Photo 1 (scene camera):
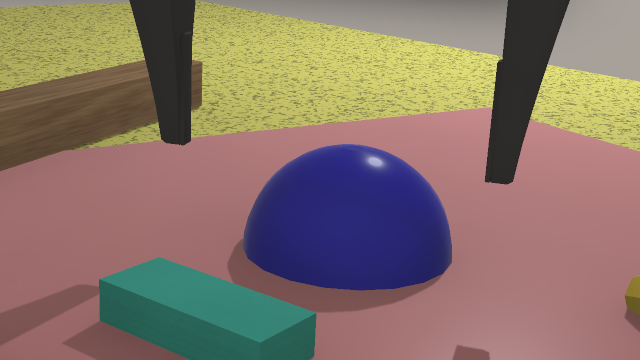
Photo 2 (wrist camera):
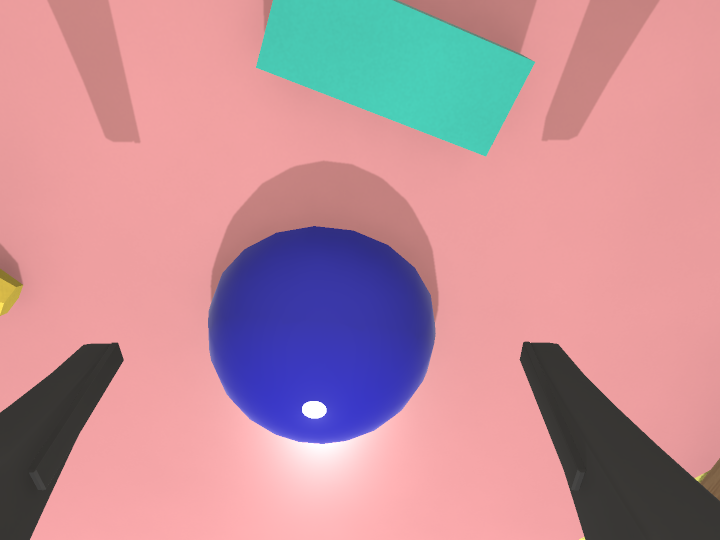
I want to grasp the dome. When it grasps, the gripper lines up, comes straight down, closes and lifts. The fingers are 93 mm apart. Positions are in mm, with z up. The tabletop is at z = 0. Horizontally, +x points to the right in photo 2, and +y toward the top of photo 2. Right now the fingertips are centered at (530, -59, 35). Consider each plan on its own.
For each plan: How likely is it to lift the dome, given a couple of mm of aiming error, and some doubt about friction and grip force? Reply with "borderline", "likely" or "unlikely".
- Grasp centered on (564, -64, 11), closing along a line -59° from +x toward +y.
unlikely
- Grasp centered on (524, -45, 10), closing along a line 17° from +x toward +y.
unlikely
